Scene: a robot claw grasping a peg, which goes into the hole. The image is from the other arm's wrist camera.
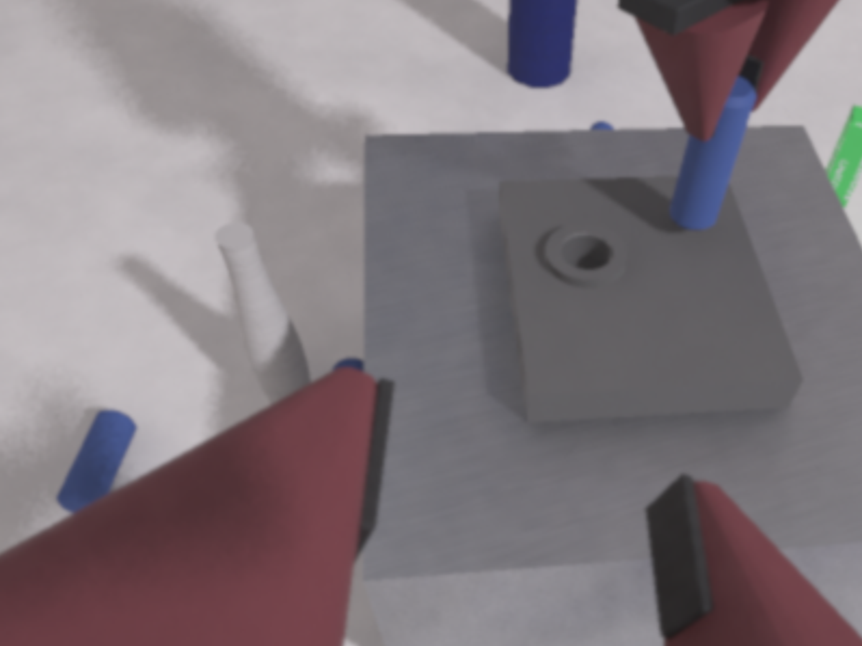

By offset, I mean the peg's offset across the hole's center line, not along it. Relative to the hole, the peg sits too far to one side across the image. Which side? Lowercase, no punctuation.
right

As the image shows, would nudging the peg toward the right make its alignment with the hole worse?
Yes

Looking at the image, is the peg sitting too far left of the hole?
No

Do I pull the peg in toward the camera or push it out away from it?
Pull it in toward the camera, 24.5 mm.
